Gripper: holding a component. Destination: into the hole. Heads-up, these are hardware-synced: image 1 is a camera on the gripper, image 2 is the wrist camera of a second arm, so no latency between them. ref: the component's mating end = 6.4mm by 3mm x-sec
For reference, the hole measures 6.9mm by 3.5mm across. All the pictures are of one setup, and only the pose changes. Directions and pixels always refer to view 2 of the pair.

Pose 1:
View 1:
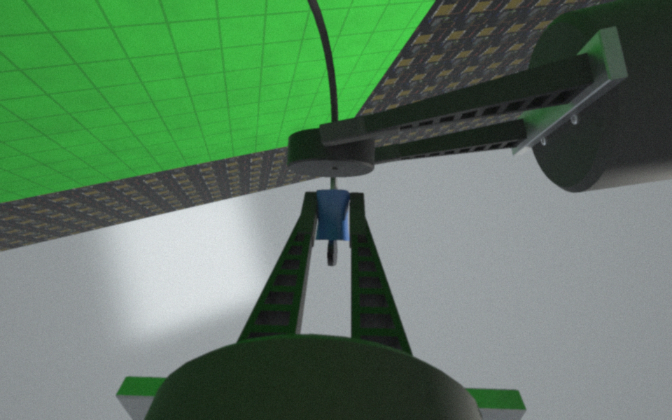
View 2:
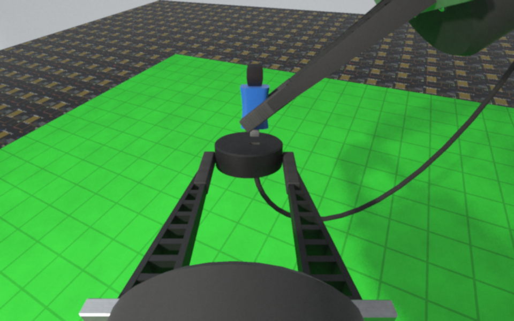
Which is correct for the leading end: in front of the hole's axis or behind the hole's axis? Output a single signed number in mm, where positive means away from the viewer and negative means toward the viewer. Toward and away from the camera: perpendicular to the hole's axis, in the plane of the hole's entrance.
0
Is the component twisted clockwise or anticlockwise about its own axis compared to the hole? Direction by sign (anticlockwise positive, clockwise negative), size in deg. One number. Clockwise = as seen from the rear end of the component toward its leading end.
0.0
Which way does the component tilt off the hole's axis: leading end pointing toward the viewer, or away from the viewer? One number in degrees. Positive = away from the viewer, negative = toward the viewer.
0.0
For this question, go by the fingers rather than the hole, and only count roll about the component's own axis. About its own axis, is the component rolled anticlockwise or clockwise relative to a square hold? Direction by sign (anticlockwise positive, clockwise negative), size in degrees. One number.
+9.6
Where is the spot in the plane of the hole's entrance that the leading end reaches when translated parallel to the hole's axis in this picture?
(254, 143)
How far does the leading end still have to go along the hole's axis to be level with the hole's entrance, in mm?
6 mm

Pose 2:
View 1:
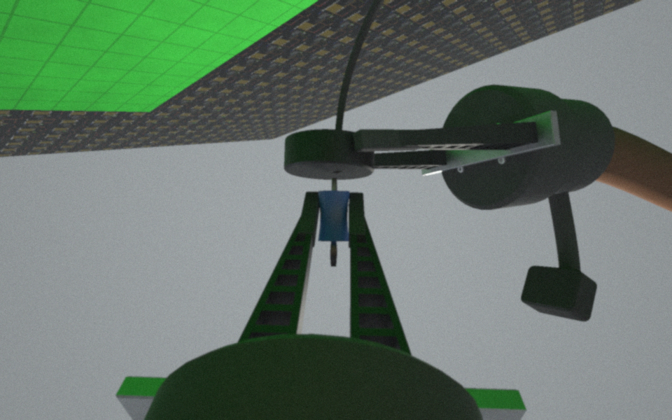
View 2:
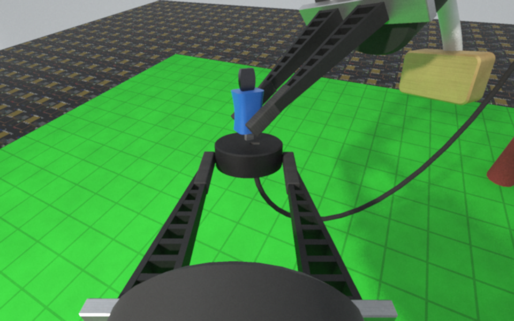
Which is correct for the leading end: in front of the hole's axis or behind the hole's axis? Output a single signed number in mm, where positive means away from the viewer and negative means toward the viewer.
0
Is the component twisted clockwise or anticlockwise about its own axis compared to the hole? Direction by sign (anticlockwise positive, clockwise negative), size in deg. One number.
+28.0
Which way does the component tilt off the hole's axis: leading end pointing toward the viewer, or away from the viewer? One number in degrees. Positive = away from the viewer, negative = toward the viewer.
+1.7
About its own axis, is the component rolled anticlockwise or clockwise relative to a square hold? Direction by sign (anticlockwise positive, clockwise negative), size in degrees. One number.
0.0
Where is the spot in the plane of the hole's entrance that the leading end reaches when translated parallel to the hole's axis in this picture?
(249, 143)
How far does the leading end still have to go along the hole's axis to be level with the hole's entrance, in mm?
3 mm

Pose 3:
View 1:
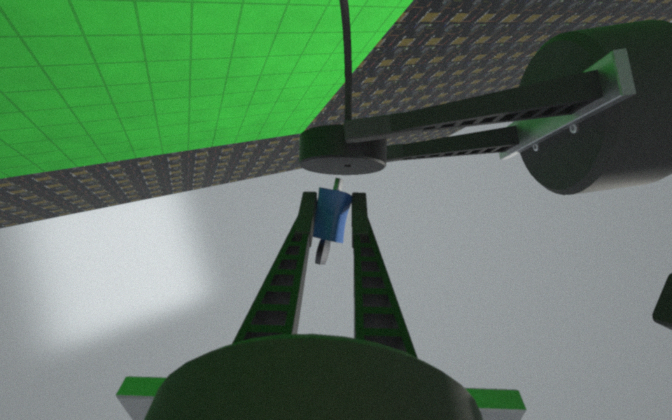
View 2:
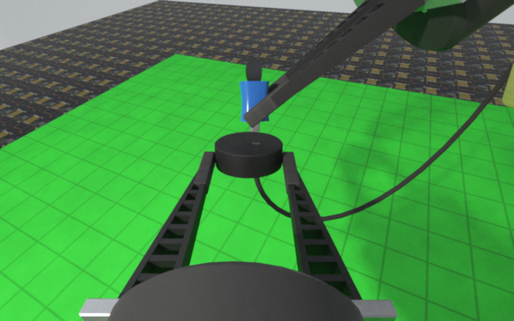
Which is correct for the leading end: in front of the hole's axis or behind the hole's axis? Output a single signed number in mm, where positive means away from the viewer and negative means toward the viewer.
+4
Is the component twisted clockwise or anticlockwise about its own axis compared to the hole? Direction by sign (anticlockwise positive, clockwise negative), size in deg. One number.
+15.7
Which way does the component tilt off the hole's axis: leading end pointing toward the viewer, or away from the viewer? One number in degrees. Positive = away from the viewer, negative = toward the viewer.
-11.6
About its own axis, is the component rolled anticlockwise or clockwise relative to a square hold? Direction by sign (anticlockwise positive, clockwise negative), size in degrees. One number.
+16.4
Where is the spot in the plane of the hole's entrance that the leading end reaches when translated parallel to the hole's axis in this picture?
(254, 141)
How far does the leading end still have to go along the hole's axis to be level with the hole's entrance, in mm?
7 mm

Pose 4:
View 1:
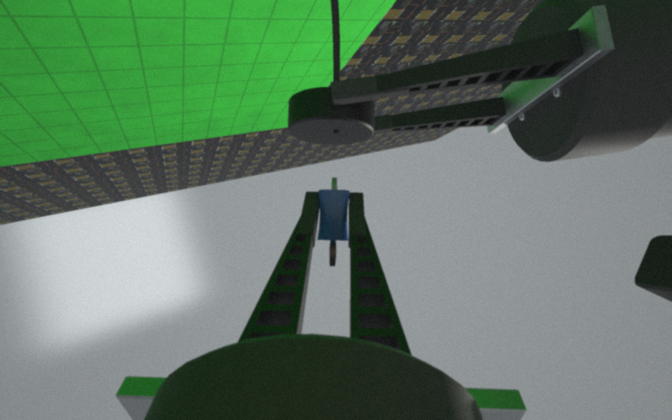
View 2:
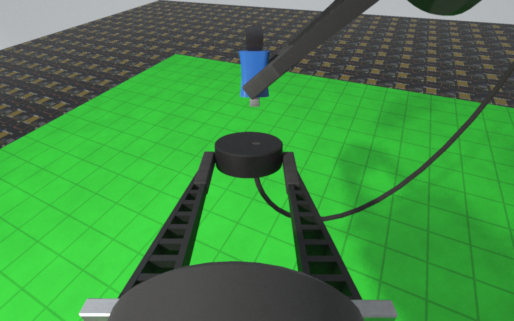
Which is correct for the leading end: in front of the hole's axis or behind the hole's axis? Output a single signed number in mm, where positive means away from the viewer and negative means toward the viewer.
0
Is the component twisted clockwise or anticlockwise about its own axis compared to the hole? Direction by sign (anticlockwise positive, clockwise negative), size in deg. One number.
0.0
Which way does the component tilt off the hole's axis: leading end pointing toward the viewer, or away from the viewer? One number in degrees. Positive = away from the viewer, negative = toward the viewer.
0.0
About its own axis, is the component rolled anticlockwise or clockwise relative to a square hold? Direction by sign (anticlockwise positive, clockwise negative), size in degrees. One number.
0.0
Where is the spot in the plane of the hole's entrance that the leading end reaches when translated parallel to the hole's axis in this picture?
(254, 143)
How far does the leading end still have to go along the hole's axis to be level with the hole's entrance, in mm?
26 mm

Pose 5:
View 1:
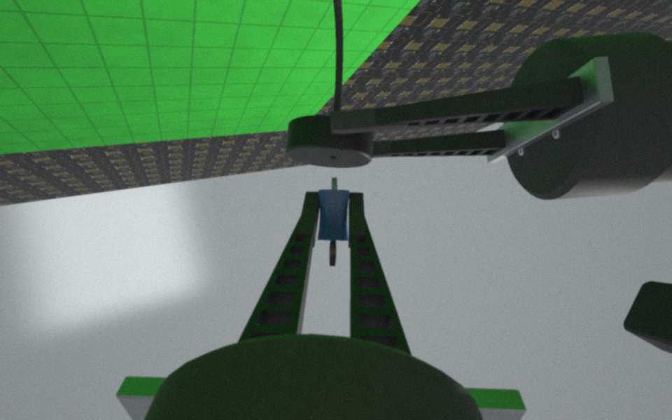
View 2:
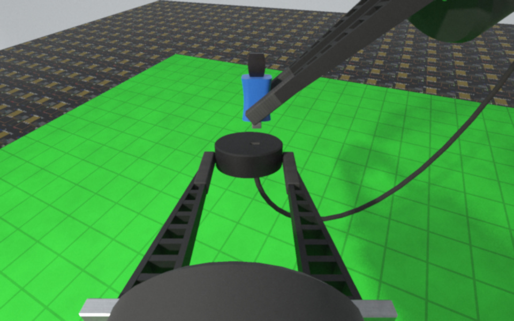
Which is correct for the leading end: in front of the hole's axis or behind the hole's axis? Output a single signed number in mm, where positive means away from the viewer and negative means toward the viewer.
-2
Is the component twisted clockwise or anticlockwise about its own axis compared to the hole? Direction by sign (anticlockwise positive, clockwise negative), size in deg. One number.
0.0
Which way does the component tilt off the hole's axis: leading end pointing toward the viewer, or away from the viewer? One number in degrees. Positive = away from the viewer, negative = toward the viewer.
+3.6
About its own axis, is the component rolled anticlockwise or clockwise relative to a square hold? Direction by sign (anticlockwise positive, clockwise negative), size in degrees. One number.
0.0
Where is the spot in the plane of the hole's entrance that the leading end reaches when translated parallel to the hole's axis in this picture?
(256, 144)
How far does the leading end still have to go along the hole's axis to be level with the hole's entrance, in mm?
12 mm

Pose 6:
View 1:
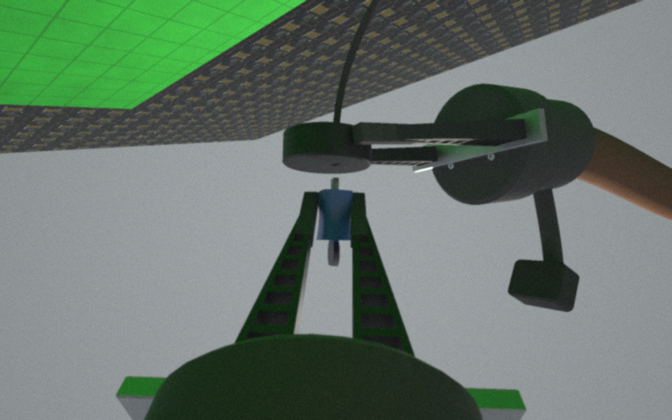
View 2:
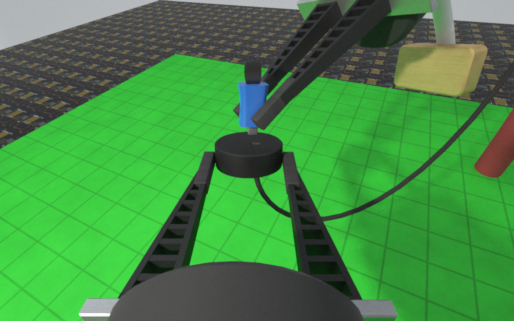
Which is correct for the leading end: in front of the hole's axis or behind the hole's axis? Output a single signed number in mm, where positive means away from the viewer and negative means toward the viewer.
-1
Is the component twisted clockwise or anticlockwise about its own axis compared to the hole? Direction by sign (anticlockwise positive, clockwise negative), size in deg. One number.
+10.9
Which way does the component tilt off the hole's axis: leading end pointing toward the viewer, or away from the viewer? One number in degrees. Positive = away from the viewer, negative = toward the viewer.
0.0
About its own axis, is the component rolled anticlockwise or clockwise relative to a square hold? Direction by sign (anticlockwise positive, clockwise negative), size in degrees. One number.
-19.8
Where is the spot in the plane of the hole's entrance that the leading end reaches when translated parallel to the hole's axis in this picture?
(252, 143)
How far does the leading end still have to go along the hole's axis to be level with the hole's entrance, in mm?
7 mm
